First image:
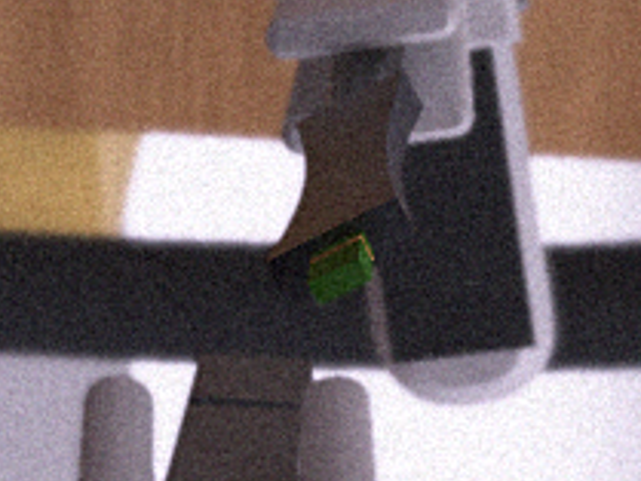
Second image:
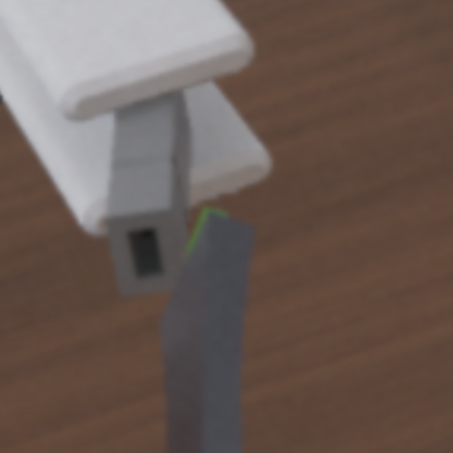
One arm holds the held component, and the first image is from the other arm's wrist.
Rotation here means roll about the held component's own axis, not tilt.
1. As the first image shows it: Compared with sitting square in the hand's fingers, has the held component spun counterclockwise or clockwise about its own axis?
counterclockwise

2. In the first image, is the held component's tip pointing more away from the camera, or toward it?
toward

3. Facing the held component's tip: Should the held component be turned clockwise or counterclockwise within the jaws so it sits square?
clockwise

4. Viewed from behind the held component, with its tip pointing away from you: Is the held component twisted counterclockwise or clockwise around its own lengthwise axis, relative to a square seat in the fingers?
clockwise

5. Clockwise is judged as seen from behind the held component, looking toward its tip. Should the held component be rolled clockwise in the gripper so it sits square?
no
